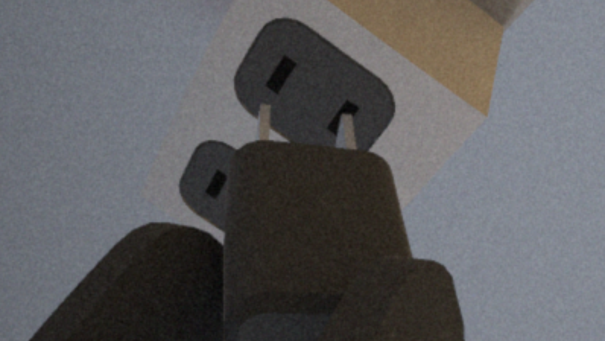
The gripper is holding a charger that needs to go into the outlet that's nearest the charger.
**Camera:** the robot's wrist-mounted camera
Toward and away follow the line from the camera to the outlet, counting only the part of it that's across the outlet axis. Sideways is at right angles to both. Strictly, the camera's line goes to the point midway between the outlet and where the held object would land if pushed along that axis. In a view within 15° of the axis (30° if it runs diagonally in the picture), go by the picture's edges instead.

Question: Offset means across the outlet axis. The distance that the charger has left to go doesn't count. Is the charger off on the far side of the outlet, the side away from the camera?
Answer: No

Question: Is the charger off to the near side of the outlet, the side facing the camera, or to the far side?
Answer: near

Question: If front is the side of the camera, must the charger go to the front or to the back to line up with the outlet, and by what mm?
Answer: To the back, 1.7 mm.

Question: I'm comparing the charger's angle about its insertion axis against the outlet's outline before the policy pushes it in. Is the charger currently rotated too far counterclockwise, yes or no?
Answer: Yes.

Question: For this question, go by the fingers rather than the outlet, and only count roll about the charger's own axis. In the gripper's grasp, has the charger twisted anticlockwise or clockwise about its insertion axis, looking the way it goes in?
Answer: Clockwise

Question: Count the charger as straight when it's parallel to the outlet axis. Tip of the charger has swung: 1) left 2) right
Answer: 1

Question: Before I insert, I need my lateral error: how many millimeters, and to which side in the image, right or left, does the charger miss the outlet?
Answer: 1.1 mm, right

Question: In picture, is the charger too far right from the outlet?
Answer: Yes

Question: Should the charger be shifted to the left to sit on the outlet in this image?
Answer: Yes
